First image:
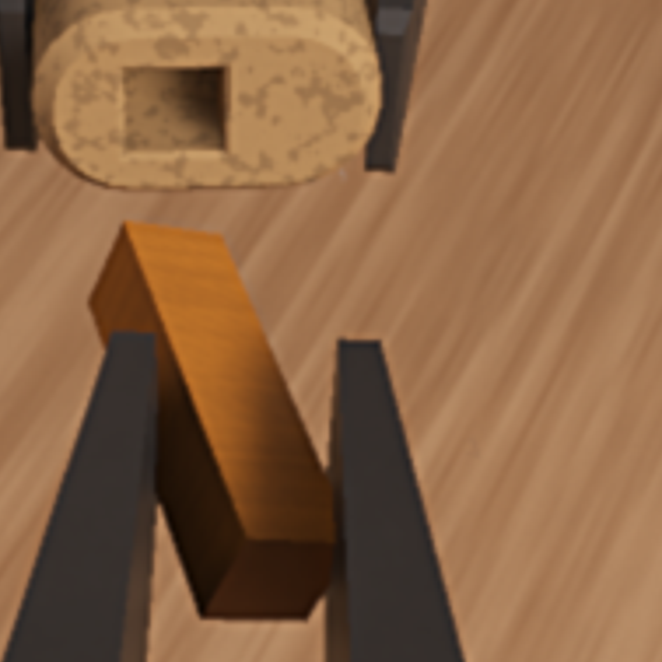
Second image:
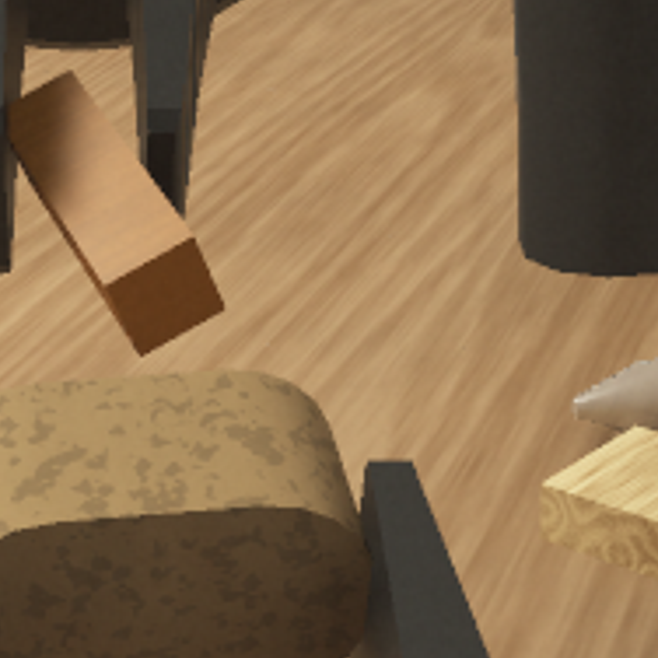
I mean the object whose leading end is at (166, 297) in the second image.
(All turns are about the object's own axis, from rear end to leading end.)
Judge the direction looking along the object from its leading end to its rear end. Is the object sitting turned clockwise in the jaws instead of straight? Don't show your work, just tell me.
no

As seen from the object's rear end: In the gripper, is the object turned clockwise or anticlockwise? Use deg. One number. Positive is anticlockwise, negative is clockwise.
-22

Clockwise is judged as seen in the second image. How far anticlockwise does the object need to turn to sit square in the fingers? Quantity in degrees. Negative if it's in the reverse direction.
-22

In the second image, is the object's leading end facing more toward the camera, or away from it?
toward

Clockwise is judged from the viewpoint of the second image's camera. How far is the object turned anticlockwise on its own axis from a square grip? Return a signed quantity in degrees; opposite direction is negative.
22
